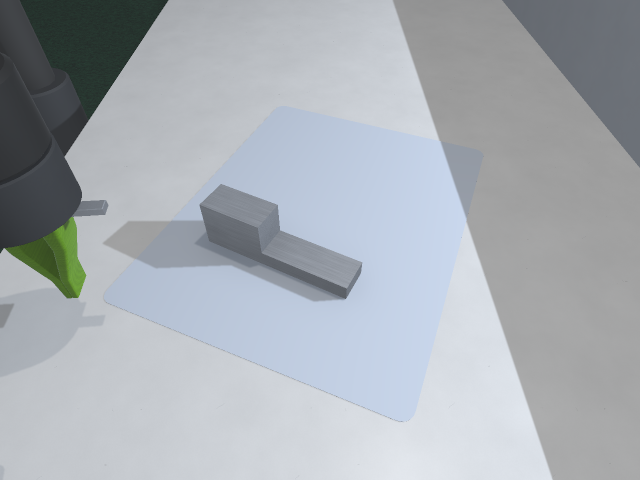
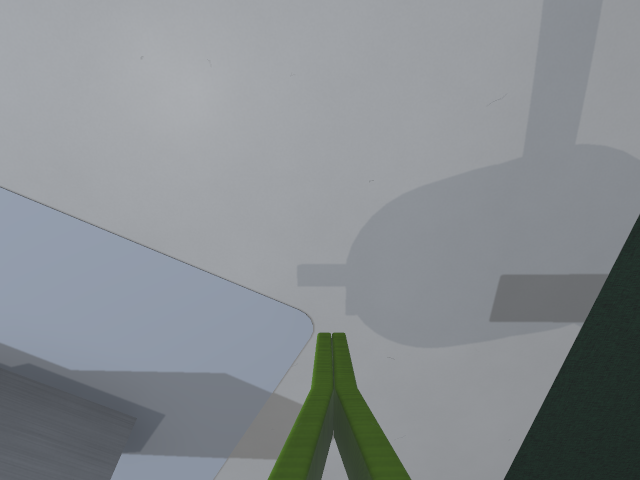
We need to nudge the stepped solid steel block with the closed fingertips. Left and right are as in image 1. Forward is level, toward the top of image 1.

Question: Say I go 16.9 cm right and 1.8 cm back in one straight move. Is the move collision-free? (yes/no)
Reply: yes
